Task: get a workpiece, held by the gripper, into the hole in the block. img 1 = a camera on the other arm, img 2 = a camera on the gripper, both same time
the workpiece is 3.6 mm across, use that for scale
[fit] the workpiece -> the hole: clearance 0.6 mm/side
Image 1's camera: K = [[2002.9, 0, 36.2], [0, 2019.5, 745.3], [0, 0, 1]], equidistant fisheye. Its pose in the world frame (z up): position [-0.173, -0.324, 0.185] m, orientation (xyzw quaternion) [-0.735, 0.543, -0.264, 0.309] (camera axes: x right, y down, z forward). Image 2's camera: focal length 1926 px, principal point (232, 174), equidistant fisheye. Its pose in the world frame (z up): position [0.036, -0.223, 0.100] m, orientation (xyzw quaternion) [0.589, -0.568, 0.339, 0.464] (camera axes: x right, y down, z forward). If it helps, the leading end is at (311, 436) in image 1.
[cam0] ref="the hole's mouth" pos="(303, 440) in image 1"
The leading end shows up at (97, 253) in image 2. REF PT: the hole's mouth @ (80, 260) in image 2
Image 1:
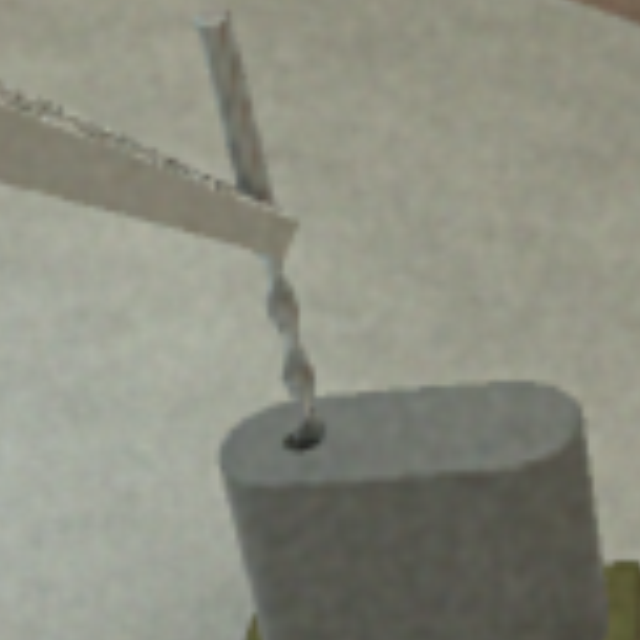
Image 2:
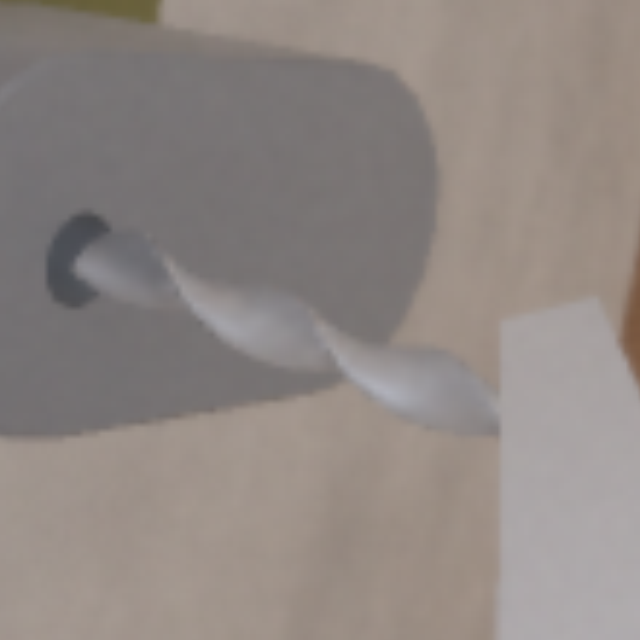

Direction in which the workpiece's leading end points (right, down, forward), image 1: [0.26, 0.71, 0.65]
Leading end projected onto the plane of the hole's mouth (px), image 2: (94, 252)

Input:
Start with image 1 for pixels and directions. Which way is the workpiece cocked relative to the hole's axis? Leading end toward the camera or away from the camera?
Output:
Away

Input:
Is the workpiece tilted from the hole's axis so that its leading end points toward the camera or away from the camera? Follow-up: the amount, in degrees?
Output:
Away, 6 degrees

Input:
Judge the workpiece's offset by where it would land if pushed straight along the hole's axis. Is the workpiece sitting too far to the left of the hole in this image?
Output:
No

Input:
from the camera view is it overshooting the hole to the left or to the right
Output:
to the right
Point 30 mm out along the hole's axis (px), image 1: (247, 199)
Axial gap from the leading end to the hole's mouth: 0.2 mm
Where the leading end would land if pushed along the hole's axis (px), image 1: (311, 438)
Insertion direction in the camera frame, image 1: [0.26, 0.77, 0.58]
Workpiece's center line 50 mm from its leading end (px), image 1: (217, 35)
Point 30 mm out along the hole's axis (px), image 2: (612, 412)
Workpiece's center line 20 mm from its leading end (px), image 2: (427, 386)
